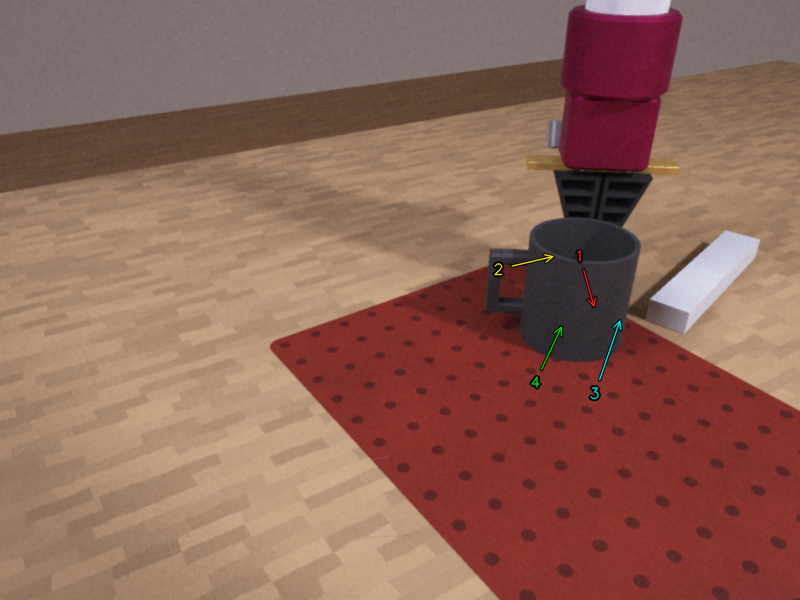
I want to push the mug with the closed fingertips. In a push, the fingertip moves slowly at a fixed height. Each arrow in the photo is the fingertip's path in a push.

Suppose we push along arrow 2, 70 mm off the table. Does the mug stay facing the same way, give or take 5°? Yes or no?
Yes
